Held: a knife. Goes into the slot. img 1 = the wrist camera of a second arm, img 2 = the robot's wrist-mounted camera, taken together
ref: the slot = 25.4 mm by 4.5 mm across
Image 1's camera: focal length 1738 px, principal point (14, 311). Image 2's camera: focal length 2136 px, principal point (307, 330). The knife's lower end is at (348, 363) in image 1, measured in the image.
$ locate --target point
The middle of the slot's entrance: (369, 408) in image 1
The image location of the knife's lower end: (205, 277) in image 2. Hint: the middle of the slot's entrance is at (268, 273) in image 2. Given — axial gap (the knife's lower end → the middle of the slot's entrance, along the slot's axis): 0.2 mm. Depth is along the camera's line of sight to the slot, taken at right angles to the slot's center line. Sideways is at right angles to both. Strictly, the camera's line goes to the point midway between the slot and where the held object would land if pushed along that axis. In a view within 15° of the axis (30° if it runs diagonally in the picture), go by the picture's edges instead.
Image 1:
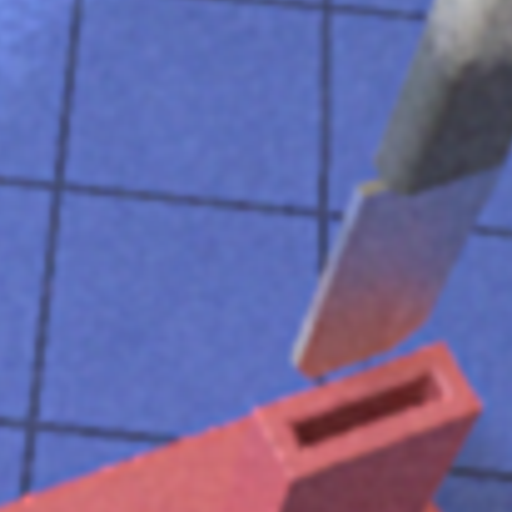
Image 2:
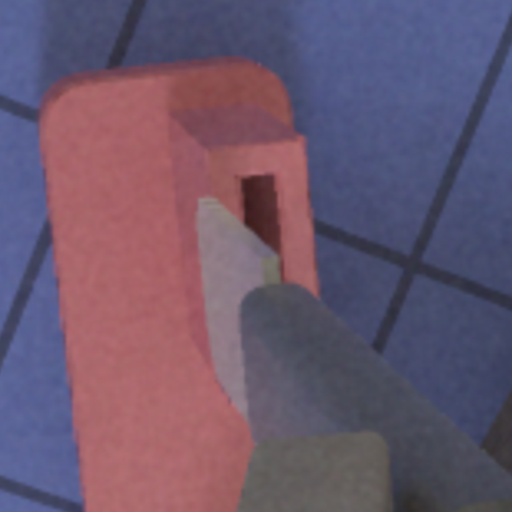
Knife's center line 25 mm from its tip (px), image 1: (385, 282)
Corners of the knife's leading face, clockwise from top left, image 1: (306, 375), (387, 347), (390, 351), (309, 380)
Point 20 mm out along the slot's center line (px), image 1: (397, 344)
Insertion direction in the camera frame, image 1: [-0.03, 0.51, 0.86]
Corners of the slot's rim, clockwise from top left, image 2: (241, 177), (275, 173), (294, 367), (260, 372)
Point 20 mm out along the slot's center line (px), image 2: (293, 302)
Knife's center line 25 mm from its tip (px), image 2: (235, 313)
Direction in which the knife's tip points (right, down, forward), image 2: [-0.19, -0.19, 0.96]
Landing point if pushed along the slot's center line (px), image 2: (205, 277)
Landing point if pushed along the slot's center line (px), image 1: (348, 364)
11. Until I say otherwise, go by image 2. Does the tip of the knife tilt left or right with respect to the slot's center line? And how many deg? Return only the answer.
Left, 1°
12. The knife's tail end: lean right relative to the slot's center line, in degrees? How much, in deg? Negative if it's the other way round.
1
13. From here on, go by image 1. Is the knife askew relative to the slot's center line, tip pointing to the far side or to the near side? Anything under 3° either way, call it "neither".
neither
